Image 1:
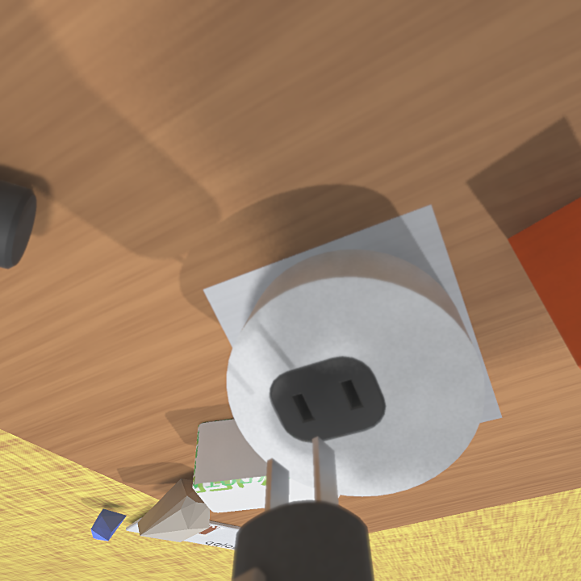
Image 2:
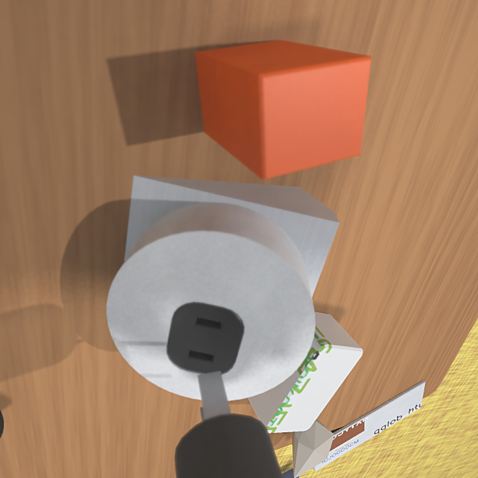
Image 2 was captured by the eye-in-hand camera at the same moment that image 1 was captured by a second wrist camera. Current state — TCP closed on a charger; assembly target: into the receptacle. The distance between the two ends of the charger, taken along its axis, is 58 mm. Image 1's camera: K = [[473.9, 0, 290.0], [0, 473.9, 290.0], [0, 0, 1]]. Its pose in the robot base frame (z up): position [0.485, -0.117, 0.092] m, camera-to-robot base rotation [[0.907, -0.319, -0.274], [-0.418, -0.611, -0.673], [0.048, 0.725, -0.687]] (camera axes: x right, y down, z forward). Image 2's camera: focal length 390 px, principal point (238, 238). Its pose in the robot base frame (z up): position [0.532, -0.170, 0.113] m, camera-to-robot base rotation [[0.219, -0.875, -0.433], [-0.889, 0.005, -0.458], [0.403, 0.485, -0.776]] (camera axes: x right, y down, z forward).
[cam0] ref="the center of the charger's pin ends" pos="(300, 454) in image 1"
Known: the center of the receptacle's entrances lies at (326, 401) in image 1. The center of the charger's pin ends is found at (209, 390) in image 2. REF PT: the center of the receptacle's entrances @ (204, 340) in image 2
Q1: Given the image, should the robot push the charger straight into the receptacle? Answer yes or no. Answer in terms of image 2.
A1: No. Tilt the charger's tail end 16° to the left, pivoting on its tip. Twist it 13° clockwise, as seen from its tail end. Move the charger 4 mm to the left and 7 mm nearer to the camera. Then slide it straight in.
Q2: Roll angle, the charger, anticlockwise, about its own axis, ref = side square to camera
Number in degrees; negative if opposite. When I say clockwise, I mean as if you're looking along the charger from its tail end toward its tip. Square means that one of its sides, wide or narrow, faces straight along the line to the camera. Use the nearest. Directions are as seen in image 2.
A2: -6
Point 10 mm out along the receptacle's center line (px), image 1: (322, 427)
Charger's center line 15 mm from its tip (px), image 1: (301, 518)
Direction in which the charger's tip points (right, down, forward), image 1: [0.01, -0.58, 0.81]
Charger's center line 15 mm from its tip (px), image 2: (219, 438)
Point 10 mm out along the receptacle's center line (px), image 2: (199, 365)
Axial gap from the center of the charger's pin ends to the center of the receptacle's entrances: 11 mm
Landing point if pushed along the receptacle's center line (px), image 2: (214, 361)
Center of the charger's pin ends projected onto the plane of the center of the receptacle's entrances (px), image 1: (306, 423)
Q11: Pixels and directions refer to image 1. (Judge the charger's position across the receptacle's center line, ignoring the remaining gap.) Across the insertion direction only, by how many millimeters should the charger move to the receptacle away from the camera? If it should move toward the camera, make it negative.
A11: -7 mm
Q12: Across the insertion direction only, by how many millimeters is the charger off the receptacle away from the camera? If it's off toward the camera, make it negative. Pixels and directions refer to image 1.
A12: +7 mm
